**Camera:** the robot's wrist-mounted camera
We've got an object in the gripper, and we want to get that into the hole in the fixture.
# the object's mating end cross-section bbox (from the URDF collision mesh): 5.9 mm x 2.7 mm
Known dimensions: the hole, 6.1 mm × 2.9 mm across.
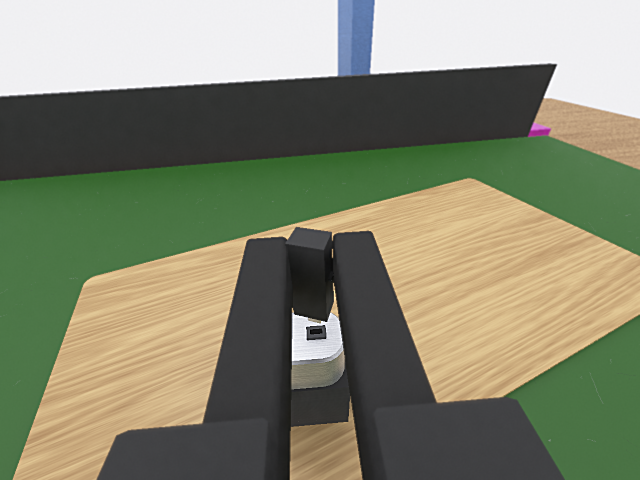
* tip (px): [315, 319]
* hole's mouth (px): [316, 331]
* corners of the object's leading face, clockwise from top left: [309, 315], [322, 318], [320, 323], [307, 320]
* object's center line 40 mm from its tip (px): [309, 243]
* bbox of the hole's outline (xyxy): [310, 328, 322, 334]
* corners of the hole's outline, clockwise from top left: [310, 329], [322, 328], [322, 333], [310, 334]
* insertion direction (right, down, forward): [0.04, 0.80, 0.60]
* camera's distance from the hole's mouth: 14.5 cm
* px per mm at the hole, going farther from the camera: 1.7
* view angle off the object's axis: 36.9°
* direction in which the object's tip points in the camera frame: [0.04, 0.80, 0.60]
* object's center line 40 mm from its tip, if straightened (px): [309, 243]
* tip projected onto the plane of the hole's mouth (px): [317, 351]
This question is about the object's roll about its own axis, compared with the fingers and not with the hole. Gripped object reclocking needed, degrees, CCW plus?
+20.6°
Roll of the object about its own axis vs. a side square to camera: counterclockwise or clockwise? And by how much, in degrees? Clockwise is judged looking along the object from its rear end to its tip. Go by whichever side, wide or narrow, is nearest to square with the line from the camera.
clockwise, 21.2°
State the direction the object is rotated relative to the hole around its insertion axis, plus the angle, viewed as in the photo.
clockwise, 20.6°
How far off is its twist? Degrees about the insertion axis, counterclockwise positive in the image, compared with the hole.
-20.6
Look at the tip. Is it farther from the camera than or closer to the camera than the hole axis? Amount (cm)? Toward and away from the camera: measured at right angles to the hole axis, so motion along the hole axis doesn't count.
closer, 1.09 cm
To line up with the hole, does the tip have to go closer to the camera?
no
